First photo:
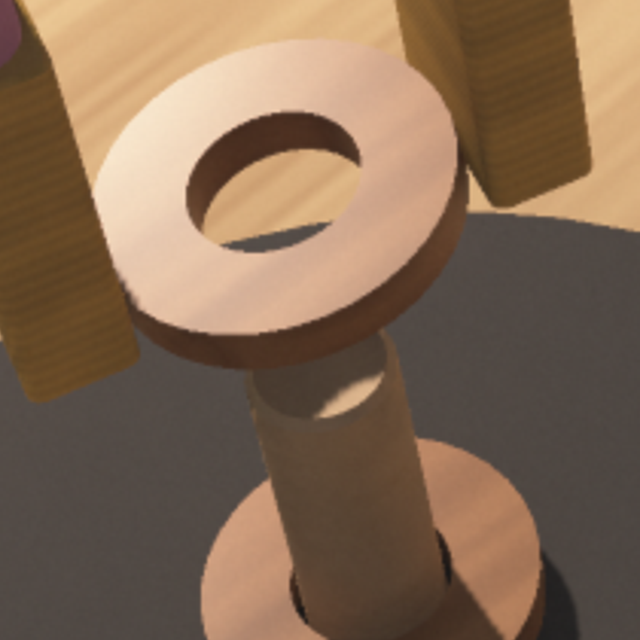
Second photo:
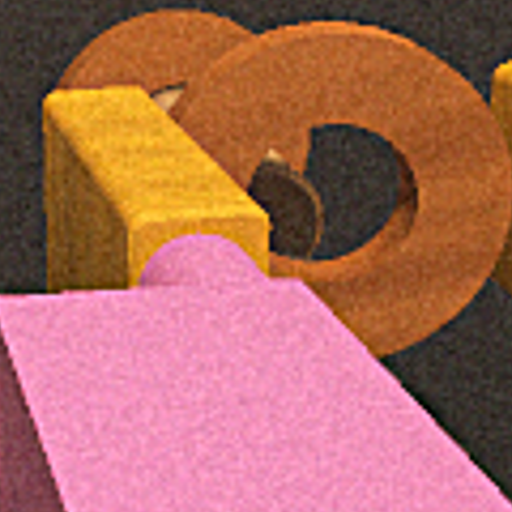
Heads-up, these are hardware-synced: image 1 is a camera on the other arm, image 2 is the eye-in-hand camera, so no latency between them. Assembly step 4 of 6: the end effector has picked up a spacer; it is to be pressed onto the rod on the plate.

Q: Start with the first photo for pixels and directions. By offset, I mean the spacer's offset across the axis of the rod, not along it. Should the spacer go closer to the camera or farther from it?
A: Closer
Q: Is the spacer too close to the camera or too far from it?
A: Too far
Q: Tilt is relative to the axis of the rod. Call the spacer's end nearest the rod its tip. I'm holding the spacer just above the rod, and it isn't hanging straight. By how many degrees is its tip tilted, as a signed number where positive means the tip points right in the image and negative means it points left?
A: 5°
